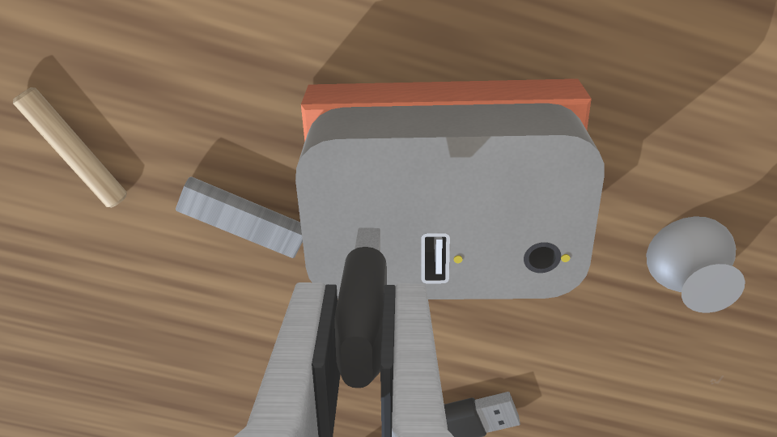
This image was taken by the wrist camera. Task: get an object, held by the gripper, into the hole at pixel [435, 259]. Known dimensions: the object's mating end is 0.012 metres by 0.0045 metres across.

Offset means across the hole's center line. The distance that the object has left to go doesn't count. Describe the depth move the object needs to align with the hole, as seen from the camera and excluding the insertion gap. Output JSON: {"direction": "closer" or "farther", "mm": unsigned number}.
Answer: {"direction": "farther", "mm": 10.8}
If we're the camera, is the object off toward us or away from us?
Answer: toward us
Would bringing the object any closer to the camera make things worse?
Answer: Yes
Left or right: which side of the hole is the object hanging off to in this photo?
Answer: left
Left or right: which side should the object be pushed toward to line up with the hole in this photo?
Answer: right
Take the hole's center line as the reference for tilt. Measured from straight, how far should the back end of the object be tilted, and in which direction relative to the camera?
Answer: 8°, away from the camera
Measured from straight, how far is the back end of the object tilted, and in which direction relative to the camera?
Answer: 8°, toward the camera
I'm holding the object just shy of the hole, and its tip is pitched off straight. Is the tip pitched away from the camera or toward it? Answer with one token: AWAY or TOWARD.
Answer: AWAY
